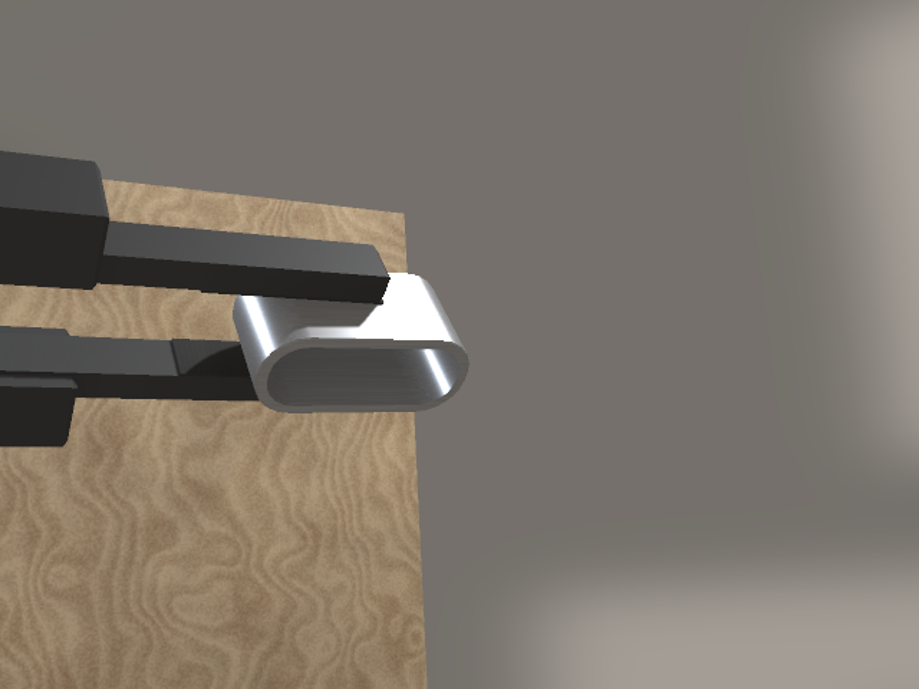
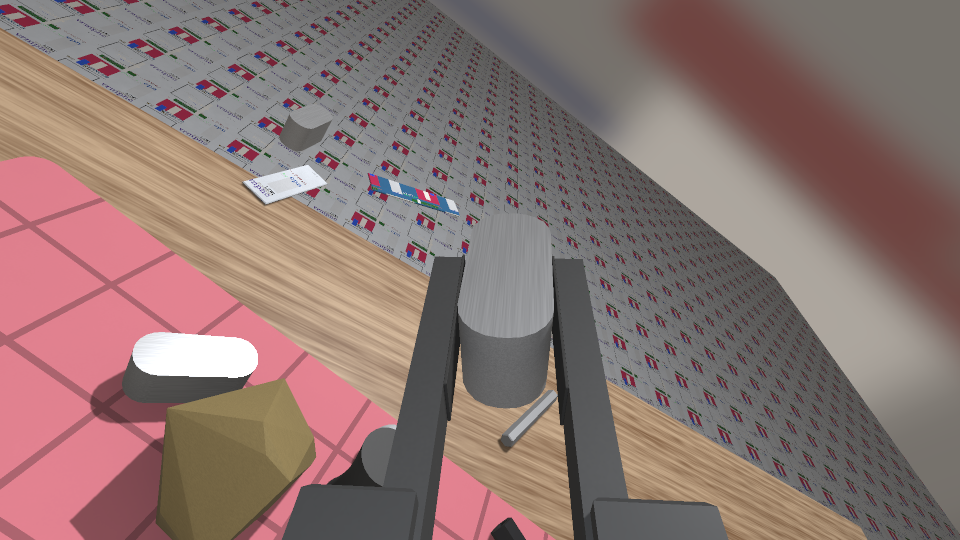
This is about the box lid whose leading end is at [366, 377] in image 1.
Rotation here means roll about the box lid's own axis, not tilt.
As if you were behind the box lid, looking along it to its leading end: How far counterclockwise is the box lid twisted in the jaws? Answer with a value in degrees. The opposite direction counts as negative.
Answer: -2
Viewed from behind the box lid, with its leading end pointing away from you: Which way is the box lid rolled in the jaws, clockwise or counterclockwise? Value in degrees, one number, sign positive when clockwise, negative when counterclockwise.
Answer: +2
